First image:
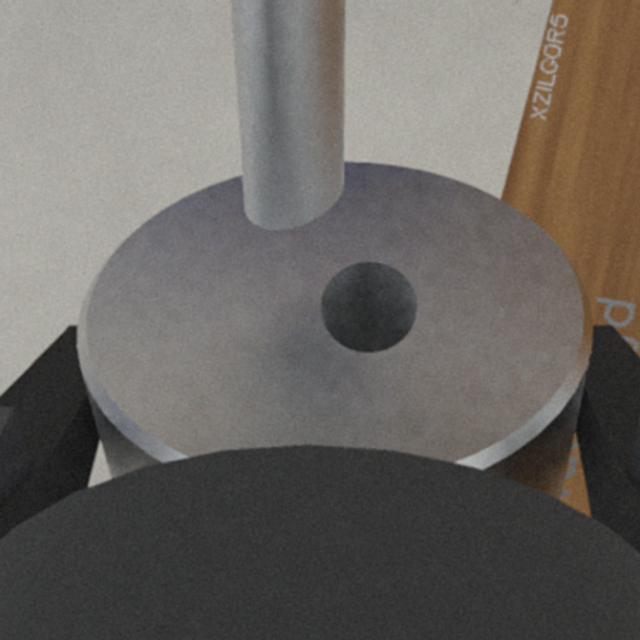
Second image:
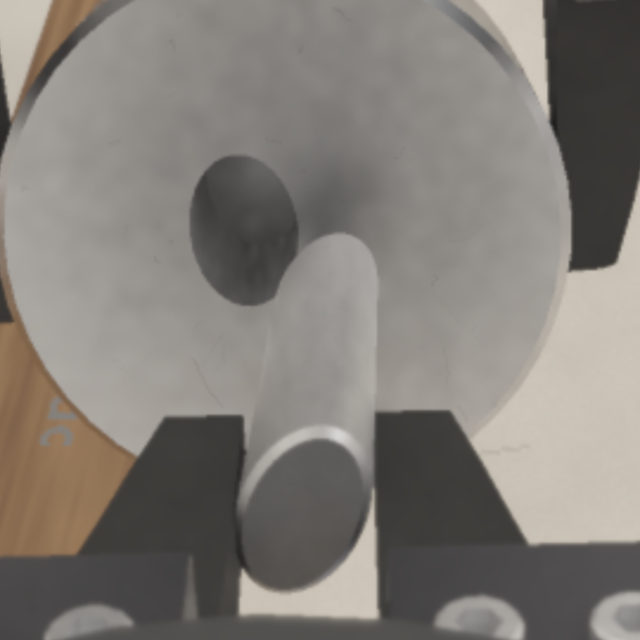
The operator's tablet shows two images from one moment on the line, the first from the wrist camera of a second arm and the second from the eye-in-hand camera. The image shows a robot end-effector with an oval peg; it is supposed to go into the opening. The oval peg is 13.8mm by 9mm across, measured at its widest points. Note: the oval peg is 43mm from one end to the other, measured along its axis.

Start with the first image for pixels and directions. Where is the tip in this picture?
[295, 199]

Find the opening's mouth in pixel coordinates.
[368, 305]

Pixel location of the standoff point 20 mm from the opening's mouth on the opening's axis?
[368, 147]

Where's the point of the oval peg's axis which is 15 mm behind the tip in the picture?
[291, 66]

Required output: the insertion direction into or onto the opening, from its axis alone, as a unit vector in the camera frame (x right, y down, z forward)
[0.00, 0.74, 0.67]

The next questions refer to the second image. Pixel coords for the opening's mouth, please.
[244, 231]

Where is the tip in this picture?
[325, 299]

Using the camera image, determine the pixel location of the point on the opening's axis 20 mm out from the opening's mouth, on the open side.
[230, 296]

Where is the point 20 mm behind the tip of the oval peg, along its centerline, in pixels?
[316, 385]

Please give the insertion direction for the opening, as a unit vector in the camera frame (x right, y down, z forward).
[-0.01, -0.39, 0.92]

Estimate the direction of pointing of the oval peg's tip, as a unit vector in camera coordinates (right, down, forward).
[0.02, -0.42, 0.91]

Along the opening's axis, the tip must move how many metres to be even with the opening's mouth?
0.0113 m

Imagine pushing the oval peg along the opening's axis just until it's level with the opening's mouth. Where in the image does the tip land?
[326, 262]

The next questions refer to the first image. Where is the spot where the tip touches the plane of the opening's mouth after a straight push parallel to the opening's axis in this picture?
[300, 282]

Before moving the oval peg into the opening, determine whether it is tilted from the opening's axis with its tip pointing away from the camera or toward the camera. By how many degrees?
2° toward

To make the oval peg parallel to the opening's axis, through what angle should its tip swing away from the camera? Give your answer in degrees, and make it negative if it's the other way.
+2

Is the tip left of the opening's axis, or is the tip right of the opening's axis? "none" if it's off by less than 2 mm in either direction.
left

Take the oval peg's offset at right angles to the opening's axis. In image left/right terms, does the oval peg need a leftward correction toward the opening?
No

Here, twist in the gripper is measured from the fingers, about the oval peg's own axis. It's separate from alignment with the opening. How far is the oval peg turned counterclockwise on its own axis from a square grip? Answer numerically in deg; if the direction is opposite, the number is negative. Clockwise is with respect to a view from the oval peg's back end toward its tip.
-23

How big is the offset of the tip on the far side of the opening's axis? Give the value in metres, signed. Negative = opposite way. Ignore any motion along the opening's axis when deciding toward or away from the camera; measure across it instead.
+0.0043

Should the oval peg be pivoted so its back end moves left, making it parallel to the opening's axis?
yes

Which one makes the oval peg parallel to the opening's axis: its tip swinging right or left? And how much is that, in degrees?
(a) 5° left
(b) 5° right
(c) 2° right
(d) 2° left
c

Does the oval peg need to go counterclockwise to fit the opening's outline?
Yes
